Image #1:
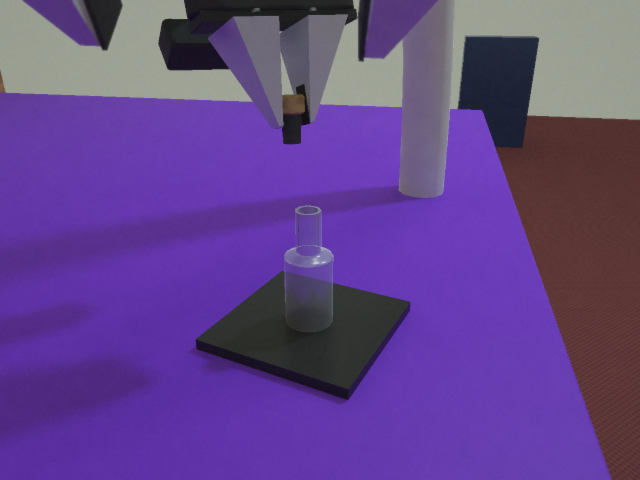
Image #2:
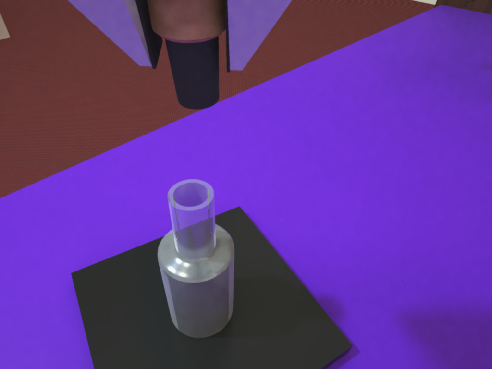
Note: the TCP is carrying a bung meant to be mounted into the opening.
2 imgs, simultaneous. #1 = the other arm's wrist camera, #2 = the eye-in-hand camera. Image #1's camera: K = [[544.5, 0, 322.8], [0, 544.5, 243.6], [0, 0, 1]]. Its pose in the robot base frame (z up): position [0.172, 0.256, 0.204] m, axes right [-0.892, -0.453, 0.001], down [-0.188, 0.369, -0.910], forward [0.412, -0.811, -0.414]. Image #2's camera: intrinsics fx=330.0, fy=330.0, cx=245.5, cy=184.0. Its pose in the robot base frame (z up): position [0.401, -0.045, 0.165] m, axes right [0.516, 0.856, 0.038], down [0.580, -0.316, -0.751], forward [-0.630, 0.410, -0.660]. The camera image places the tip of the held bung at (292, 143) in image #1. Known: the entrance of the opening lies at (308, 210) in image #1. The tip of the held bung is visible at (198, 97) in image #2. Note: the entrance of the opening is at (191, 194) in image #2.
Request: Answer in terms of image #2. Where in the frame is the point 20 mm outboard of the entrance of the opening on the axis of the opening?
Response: (186, 146)

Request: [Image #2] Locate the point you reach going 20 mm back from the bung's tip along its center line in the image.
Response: (189, 13)

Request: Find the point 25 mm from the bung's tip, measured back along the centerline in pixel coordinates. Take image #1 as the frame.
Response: (290, 98)

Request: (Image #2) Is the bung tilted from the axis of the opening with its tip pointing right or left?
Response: Right

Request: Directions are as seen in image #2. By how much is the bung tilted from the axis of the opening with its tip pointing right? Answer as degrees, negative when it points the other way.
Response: 3

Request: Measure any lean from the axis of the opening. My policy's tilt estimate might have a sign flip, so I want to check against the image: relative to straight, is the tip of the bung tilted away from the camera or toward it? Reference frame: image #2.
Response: The tip is tilted away from the camera.

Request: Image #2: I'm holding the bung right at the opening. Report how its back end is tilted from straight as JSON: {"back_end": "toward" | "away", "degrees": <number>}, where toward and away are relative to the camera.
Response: {"back_end": "toward", "degrees": 5}

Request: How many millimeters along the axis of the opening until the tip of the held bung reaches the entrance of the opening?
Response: 40.5 mm

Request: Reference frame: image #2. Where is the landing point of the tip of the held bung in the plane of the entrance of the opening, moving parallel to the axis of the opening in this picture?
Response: (205, 210)

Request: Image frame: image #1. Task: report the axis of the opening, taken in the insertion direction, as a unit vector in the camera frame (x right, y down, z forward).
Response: [0.00, 0.91, 0.41]

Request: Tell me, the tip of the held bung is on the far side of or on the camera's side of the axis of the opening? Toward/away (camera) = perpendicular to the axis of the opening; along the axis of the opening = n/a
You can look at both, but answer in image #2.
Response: Camera's side

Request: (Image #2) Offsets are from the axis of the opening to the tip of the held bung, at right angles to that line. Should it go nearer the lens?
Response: No

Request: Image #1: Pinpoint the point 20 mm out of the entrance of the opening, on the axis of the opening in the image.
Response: (307, 178)

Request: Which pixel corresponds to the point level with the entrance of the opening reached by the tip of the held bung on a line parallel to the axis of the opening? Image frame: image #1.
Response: (293, 208)
